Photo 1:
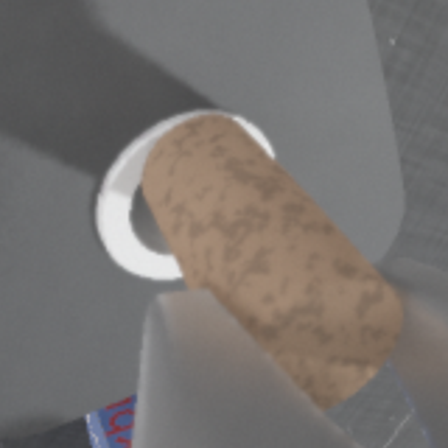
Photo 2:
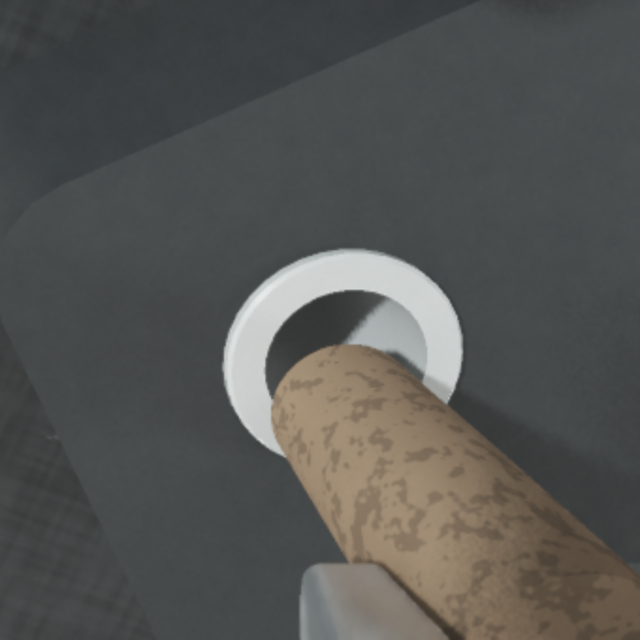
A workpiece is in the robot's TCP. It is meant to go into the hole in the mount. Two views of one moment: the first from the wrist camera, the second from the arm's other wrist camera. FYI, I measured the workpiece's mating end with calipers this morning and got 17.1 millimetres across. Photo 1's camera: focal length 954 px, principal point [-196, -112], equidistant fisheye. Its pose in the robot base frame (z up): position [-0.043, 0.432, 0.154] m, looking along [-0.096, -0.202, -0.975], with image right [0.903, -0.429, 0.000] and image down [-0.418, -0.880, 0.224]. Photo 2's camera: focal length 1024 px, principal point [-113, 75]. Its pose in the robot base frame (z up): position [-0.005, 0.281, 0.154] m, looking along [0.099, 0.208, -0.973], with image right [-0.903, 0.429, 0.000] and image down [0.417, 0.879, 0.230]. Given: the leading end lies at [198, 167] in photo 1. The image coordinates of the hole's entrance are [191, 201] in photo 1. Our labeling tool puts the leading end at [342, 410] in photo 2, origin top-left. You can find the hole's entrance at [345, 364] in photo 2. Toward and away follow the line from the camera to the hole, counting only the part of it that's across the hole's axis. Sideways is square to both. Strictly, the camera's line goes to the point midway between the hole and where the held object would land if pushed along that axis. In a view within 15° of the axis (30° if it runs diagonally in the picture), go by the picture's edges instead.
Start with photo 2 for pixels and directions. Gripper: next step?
Shift the workpiece 3 mm right and 4 mm towards the camera. Then guide it straight in.
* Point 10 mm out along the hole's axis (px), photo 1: [219, 243]
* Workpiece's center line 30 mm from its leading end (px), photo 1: [294, 310]
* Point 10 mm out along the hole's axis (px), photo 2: [390, 416]
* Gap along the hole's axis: 0 mm
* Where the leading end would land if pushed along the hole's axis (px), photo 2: [341, 408]
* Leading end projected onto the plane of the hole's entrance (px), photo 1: [197, 166]
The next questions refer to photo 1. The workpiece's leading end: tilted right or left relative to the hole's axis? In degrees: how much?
Right, 1 deg
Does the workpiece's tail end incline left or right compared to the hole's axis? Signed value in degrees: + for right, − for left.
-1
